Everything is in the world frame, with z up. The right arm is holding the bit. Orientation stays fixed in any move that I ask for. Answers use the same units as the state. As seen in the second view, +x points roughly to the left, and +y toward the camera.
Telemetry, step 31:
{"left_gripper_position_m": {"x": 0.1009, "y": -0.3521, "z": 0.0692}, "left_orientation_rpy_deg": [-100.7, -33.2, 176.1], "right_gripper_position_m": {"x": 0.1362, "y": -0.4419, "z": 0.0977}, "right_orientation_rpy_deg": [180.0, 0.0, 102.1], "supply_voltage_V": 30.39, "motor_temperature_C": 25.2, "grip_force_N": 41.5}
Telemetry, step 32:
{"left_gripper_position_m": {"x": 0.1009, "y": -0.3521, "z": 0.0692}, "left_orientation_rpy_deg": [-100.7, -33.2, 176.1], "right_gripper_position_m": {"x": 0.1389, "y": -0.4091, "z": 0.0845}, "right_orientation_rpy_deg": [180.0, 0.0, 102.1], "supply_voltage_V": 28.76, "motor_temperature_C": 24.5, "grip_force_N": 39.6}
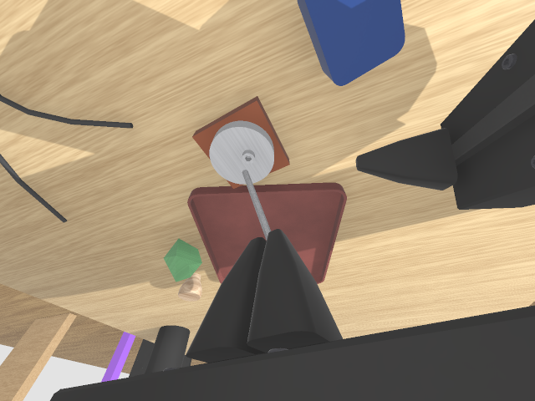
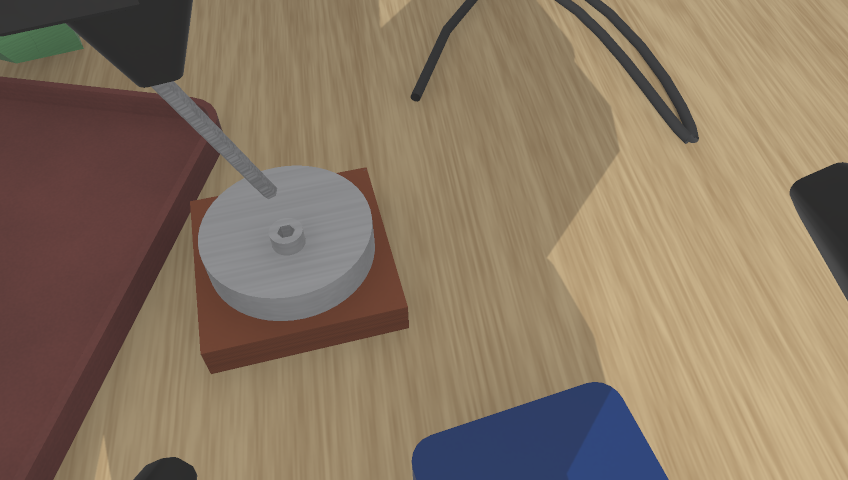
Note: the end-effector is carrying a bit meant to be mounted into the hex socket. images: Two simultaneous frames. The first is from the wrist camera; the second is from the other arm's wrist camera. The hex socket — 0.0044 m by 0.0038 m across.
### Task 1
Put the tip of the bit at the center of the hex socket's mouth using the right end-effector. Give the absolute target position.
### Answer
{"x": 0.1374, "y": -0.4070, "z": 0.0726}

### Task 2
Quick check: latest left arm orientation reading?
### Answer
[-100.7, -33.2, 176.1]

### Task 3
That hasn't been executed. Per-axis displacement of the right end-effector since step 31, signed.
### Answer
{"x": 0.0027, "y": 0.0328, "z": -0.0132}
